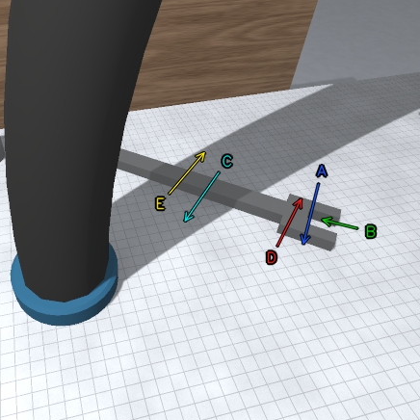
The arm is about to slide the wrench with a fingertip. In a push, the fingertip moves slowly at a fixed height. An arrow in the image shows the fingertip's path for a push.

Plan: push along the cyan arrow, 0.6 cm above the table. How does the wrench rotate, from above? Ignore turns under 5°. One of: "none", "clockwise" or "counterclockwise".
counterclockwise
